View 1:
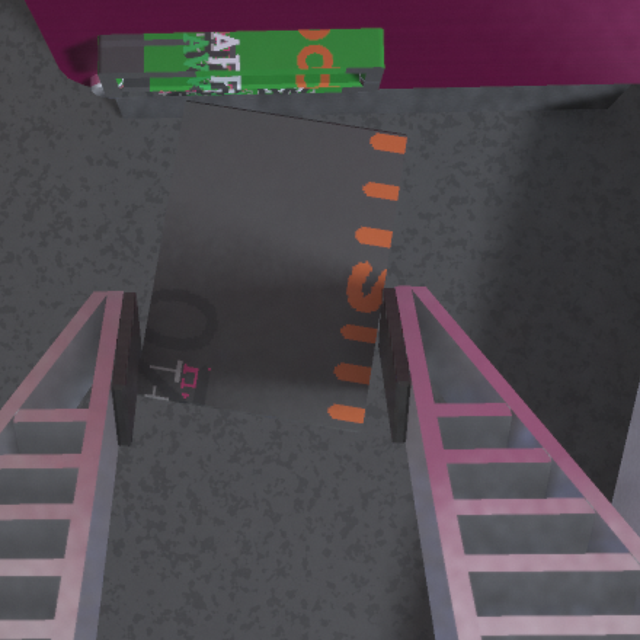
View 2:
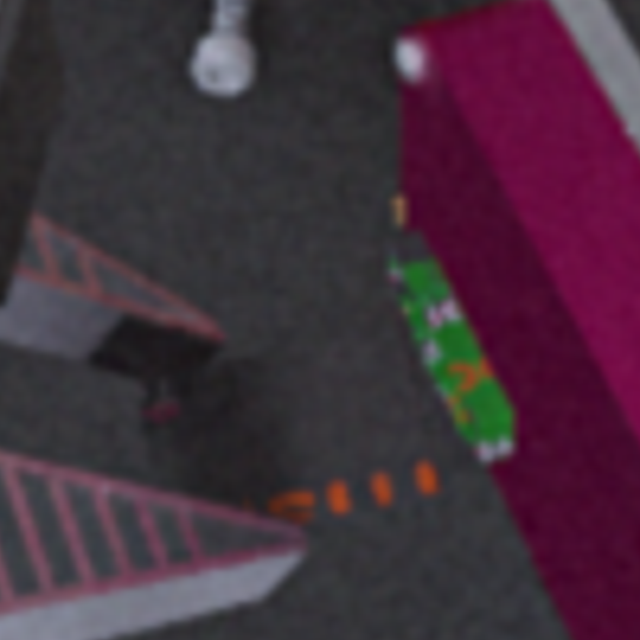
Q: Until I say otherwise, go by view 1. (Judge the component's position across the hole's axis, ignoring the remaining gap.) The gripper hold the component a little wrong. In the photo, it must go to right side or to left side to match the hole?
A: Left side

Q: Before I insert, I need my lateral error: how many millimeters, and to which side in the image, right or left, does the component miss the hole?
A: 5.8 mm, right

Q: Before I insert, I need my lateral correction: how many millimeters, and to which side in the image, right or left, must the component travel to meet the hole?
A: 5.8 mm, left

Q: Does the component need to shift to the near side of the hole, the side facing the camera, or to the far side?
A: near

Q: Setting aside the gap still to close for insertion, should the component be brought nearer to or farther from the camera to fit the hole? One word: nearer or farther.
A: nearer

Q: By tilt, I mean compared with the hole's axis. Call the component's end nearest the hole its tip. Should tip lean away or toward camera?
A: away

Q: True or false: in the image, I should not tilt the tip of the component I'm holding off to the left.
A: False

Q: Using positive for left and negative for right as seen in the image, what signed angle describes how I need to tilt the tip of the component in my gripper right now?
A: 10°

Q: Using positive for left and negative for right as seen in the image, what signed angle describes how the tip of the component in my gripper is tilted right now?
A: -10°
